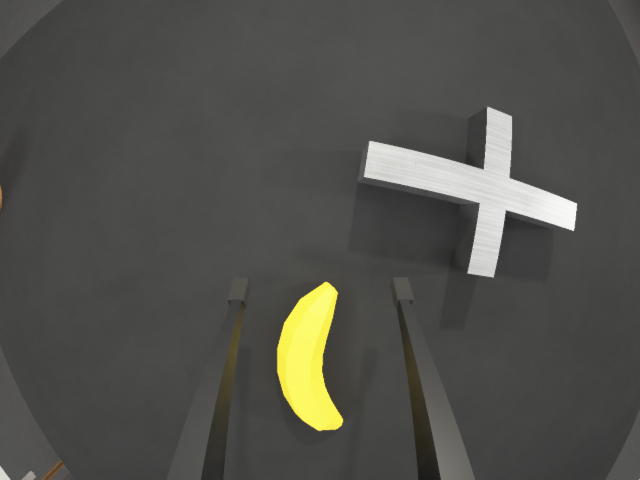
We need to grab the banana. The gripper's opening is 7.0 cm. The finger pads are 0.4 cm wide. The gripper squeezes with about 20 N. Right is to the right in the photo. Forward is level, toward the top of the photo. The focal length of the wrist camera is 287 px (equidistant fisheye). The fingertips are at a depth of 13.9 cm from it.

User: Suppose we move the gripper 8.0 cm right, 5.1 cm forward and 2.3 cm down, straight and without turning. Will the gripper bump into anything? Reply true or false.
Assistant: true
